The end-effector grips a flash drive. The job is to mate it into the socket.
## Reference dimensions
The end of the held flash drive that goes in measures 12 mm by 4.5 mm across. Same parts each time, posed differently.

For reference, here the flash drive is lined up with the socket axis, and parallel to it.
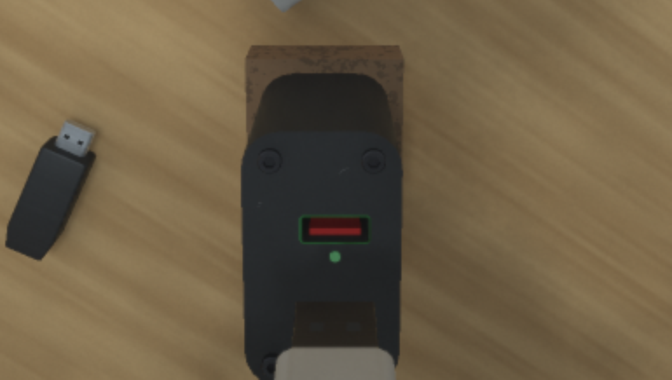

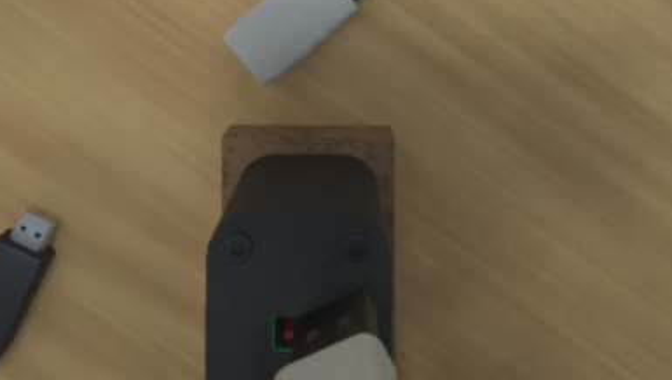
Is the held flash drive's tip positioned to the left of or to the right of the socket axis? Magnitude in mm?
Right, 3 mm
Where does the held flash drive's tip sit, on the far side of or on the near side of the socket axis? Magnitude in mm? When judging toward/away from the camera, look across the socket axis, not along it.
Near side, 6 mm
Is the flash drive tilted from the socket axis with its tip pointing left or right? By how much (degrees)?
Left, 1°
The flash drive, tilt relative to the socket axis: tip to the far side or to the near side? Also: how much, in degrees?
Near side, 9°
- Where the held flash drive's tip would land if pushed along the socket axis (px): (335, 293)
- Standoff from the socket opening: 6 mm

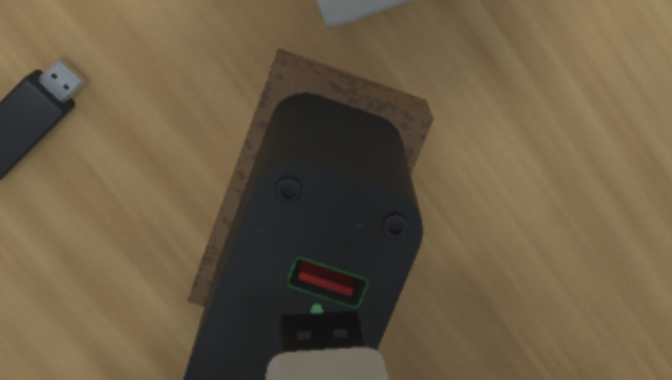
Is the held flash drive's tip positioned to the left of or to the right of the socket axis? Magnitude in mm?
Left, 1 mm
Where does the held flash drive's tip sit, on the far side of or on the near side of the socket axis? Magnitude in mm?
Near side, 1 mm
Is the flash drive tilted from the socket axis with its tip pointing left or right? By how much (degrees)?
Left, 5°
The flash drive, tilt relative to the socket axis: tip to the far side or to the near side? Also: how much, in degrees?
Far side, 6°
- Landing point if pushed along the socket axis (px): (321, 277)
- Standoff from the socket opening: 12 mm

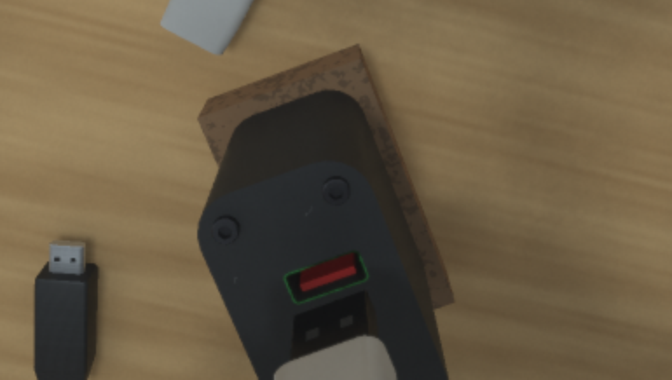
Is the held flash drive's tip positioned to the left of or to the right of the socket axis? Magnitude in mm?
Right, 1 mm
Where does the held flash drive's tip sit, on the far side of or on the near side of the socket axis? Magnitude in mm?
Far side, 1 mm
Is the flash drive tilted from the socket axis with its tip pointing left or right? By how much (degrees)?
0°
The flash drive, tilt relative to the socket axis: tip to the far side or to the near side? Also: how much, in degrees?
0°
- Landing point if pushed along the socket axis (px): (335, 280)
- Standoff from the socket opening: 8 mm

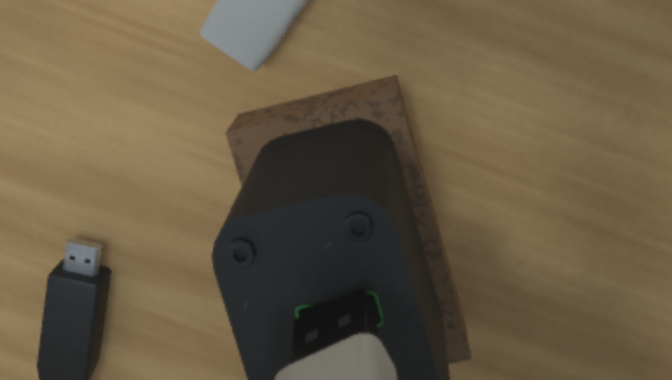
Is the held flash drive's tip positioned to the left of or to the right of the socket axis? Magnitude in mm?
Left, 1 mm
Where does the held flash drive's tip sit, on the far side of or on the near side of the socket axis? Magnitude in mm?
Near side, 2 mm
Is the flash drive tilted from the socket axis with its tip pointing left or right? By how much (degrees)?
Left, 5°
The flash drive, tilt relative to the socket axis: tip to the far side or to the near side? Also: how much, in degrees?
Near side, 2°
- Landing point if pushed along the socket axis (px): (336, 301)
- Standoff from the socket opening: 3 mm

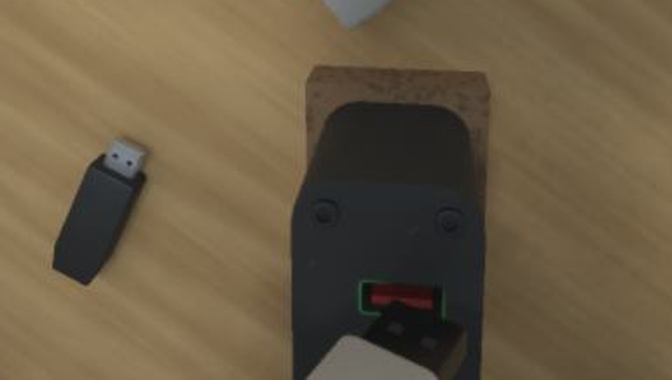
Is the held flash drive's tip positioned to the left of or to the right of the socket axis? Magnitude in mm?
Right, 4 mm
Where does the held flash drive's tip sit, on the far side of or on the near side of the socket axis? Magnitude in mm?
0 mm
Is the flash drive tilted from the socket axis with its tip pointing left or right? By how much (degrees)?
Right, 25°
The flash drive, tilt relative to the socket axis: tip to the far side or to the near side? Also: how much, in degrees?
Near side, 1°
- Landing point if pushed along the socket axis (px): (428, 303)
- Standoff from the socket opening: 5 mm

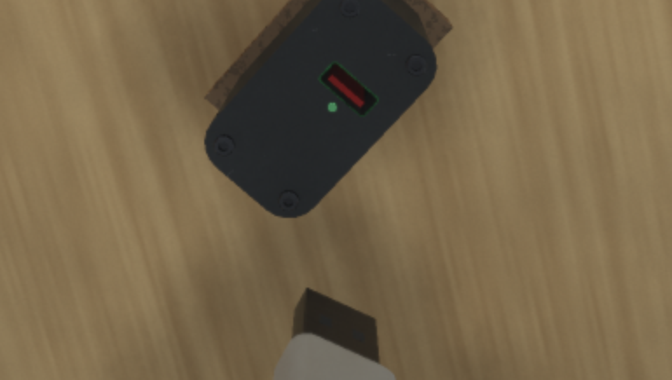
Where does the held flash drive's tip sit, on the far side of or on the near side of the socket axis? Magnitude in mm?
Far side, 21 mm
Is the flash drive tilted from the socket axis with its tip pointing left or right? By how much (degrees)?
Left, 2°
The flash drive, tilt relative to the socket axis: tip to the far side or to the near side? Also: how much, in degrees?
Near side, 2°
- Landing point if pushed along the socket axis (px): (343, 177)
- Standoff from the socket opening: 46 mm
